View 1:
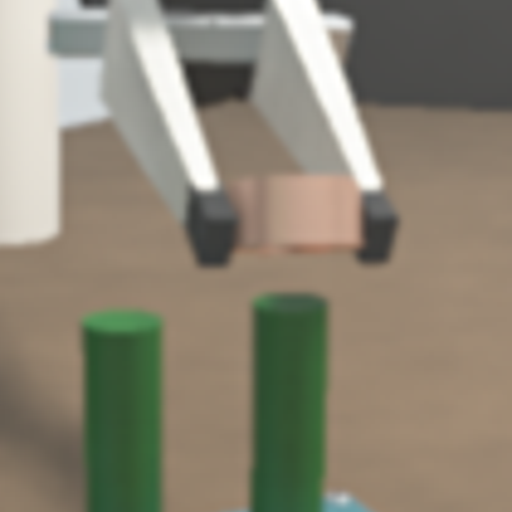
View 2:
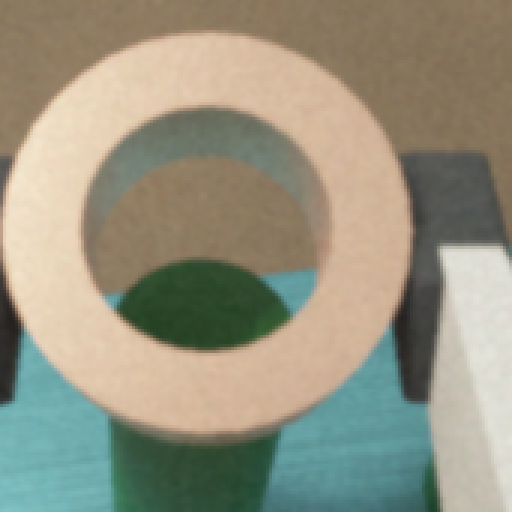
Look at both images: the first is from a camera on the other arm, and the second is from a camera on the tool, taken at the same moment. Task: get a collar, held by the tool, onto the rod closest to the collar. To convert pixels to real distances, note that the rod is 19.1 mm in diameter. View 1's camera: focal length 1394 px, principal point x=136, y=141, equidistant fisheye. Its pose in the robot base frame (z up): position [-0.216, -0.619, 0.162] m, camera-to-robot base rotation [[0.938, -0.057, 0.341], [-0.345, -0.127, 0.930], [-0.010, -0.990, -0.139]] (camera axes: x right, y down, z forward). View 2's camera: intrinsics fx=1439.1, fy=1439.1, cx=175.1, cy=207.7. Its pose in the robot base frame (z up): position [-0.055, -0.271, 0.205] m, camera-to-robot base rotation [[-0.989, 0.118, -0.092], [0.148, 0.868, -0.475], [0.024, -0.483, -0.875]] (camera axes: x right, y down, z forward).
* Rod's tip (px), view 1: x=290, y=301
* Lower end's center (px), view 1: x=295, y=250
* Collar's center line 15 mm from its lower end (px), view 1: x=292, y=187
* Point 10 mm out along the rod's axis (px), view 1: x=291, y=261
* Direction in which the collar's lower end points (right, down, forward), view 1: [0.02, 0.99, -0.14]
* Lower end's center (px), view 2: x=206, y=264
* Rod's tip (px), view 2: x=202, y=346
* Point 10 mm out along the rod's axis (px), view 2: x=207, y=302
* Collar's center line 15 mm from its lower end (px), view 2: x=206, y=229
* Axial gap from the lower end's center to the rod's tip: 13.2 mm
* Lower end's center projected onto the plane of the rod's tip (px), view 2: x=200, y=324
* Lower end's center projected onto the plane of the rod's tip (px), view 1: x=294, y=303
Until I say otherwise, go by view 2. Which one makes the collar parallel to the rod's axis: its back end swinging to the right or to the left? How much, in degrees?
Right, 1°
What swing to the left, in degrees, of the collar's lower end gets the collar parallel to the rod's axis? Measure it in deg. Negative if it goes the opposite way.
1
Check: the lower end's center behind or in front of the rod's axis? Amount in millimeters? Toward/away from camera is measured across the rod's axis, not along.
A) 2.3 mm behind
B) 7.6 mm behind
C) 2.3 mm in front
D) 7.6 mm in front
A
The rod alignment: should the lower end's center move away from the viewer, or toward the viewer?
Toward
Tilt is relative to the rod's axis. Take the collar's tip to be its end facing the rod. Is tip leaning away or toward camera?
away
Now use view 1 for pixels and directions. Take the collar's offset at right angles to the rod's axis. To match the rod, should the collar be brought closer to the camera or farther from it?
Farther
